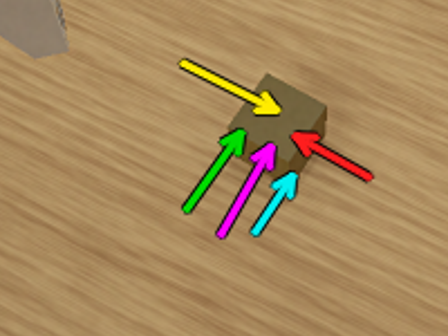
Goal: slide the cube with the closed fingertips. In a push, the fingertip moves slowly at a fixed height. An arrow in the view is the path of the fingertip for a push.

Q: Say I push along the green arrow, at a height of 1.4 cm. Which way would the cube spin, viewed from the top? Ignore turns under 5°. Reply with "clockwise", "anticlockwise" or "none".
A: clockwise
